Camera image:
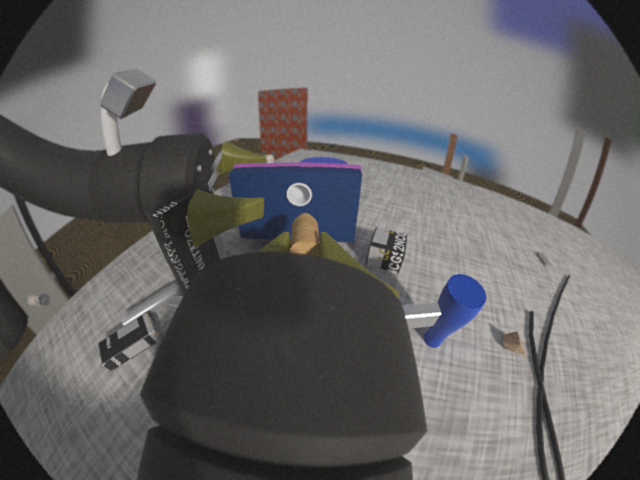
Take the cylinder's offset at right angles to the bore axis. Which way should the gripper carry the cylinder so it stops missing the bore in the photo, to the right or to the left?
It should carry it to the left.
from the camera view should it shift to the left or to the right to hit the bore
to the left
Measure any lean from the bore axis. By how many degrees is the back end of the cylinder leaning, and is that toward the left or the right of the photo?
4°, toward the right.
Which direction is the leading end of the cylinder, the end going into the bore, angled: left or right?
left
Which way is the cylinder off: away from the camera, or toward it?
toward
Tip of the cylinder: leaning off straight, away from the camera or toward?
Away
